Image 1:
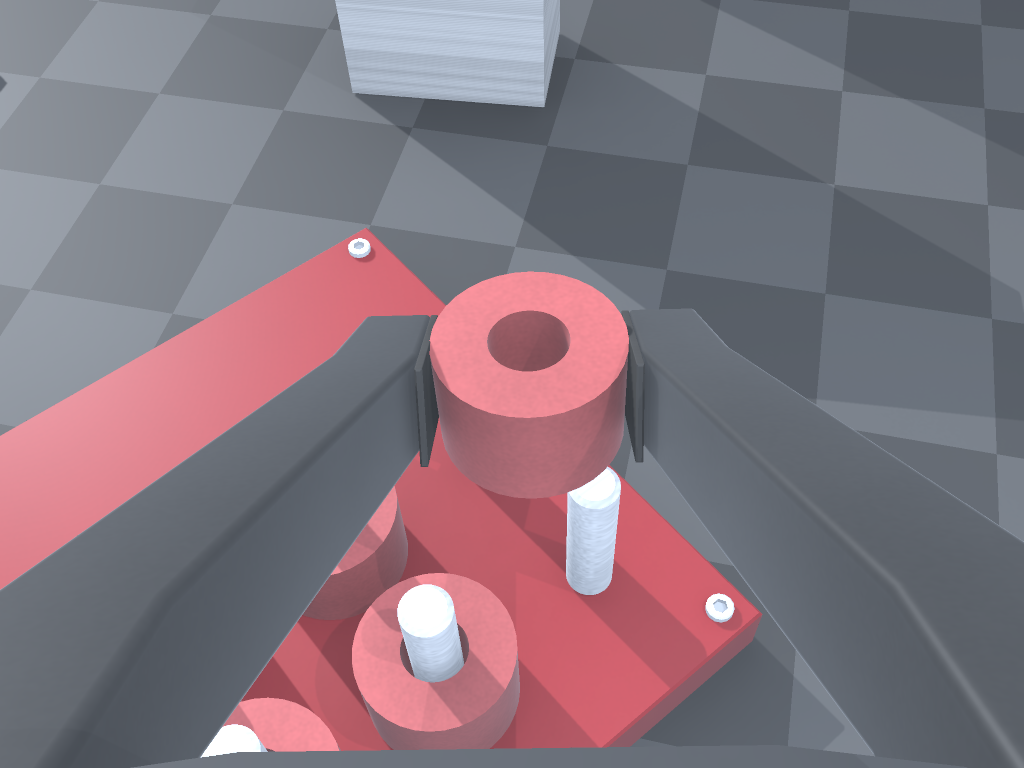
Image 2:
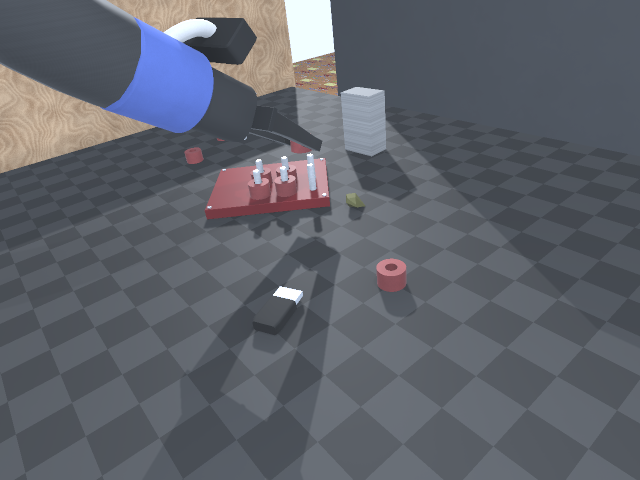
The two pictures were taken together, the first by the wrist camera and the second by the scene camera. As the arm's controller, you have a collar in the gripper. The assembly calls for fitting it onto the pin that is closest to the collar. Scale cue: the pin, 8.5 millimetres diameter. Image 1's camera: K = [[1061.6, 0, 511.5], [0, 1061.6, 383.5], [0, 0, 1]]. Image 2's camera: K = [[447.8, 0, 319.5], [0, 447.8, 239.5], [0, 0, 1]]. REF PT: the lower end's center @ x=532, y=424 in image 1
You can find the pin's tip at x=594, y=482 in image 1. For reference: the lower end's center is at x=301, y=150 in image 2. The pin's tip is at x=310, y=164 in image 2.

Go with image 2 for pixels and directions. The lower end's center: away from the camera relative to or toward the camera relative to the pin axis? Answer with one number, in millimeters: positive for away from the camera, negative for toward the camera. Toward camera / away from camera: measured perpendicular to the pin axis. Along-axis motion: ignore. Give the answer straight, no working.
6.0
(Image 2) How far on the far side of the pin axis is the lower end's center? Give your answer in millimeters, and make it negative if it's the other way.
6.0
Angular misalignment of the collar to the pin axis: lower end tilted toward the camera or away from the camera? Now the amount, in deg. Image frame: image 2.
toward, 4.1°
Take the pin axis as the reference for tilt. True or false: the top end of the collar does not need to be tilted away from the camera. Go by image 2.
True
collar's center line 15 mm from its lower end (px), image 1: x=529, y=355
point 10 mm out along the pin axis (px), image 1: x=596, y=449
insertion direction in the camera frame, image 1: [0.03, 0.59, 0.81]
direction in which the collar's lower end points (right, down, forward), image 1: [0.04, 0.65, 0.76]
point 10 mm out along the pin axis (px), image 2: x=309, y=157
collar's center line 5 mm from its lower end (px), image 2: x=301, y=146
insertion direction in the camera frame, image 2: [0.11, 0.84, 0.53]
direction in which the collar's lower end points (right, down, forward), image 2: [0.06, 0.88, 0.47]
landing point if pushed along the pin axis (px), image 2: x=303, y=163
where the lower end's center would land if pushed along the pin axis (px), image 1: x=534, y=486
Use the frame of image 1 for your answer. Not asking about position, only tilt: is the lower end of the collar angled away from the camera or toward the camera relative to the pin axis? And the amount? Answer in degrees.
toward, 4.8°
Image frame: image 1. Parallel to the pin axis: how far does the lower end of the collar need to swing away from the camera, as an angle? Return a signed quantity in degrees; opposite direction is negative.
4.8
